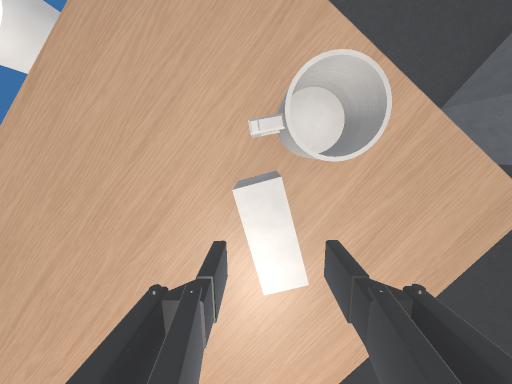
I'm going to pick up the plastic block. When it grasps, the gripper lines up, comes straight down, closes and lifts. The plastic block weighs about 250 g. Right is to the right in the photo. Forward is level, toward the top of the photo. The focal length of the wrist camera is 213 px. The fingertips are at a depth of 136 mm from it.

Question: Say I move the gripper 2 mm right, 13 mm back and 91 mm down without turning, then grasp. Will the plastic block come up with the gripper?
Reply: Yes.
